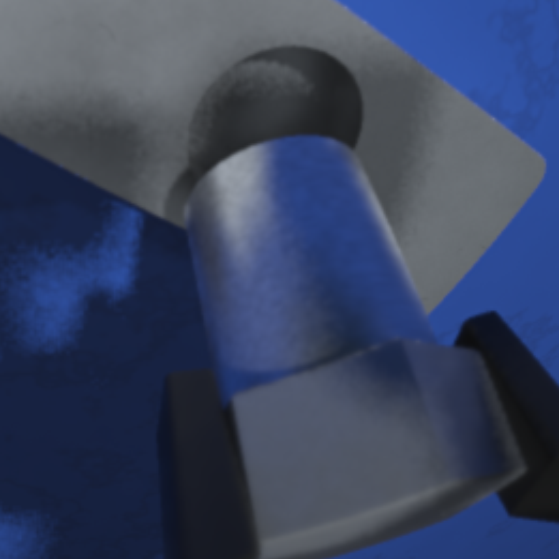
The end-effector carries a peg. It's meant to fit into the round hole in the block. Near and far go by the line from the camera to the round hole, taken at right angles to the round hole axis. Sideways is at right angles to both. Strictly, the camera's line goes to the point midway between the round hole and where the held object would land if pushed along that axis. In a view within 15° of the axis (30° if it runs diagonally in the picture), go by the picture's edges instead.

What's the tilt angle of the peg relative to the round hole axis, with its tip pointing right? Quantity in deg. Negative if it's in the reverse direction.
10
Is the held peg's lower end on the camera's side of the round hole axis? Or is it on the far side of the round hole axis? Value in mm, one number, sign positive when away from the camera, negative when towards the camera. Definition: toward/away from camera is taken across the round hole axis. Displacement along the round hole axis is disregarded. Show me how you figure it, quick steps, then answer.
Tip at [275, 200], round hole at [278, 133]
Gap along the axis ≈ 10.4 mm
Pushed straight in, it lands at [257, 167]
Its miss has a component of 17.3 px away from the camera
Scale that way ≈ 4.77 px/mm
Offset = 17.3 / 4.77 = 3.6 mm
Answer: 3.6
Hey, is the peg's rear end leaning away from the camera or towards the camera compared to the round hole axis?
away
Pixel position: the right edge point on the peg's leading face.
[359, 160]
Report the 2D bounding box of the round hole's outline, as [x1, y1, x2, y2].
[186, 46, 362, 210]
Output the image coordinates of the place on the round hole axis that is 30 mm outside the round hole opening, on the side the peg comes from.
[349, 238]
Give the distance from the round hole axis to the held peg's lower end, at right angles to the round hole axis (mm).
7.0
